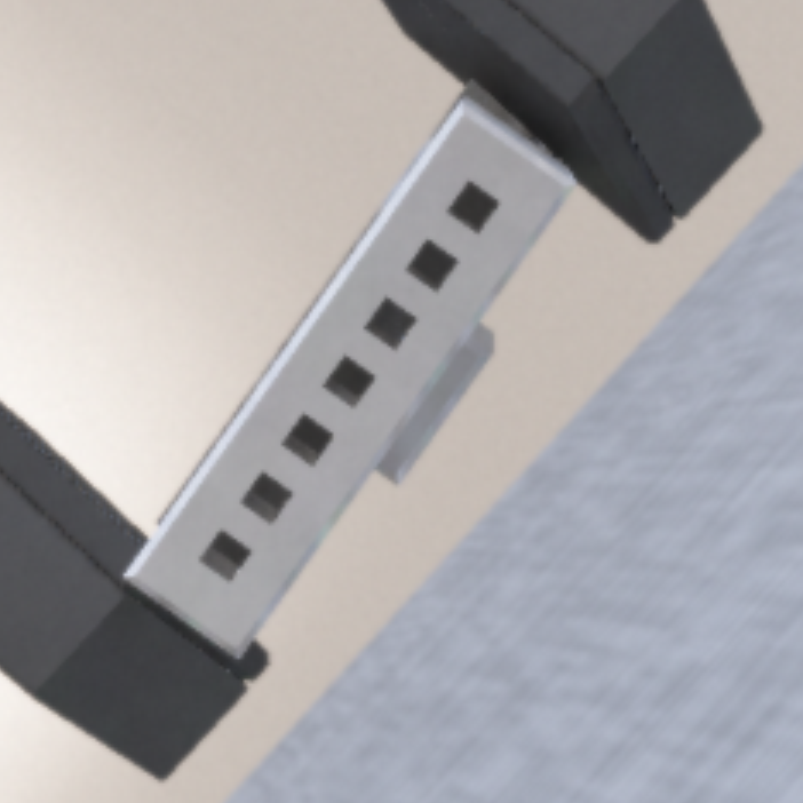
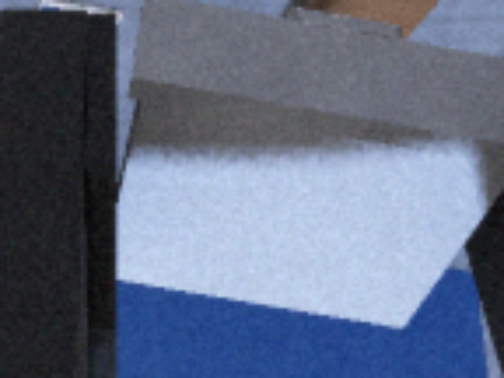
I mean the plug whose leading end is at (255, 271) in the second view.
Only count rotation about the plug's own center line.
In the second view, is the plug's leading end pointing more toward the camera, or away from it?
away
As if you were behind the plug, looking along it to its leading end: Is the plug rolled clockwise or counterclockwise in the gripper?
clockwise
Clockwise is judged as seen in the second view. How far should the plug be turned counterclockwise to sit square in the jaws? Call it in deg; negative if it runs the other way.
8
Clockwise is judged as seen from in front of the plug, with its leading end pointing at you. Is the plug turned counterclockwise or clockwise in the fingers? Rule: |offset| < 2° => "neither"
counterclockwise
